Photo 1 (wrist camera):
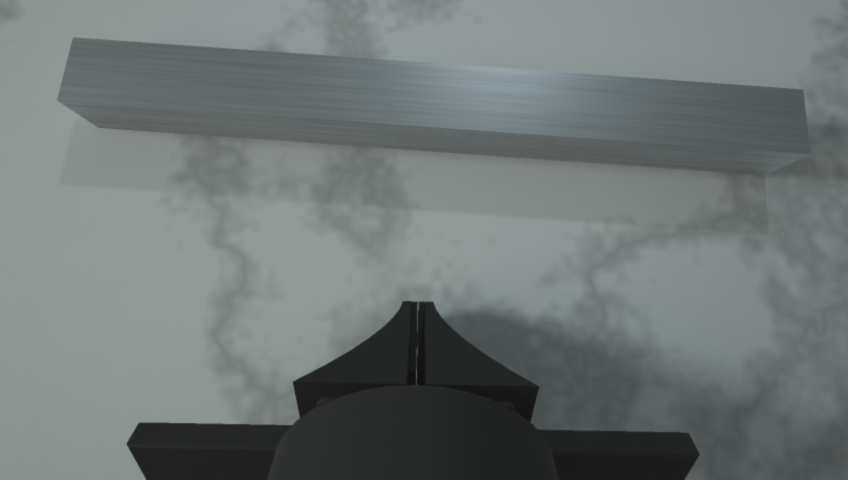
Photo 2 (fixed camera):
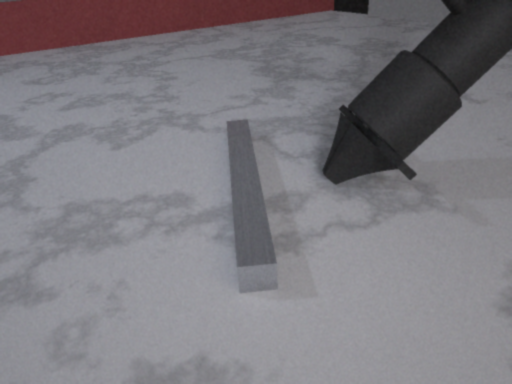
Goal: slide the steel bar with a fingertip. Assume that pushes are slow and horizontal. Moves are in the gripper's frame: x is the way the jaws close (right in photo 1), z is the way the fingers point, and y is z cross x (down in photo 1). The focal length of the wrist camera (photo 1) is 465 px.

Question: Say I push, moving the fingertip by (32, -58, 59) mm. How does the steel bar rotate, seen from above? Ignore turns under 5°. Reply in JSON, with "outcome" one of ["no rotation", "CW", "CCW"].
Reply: {"outcome": "CCW"}
